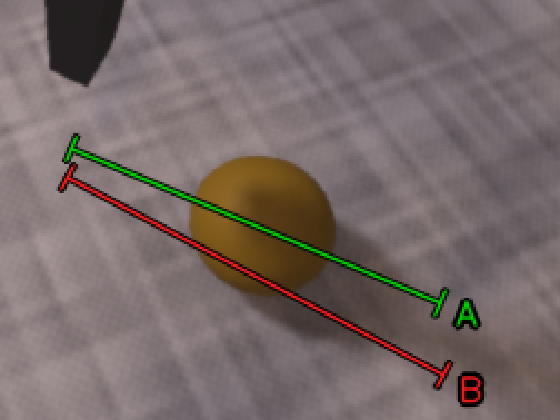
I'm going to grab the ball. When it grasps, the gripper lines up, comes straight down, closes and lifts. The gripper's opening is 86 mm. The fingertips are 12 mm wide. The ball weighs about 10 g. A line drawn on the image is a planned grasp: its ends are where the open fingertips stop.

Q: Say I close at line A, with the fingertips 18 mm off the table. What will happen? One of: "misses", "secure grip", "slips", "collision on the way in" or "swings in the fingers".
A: secure grip
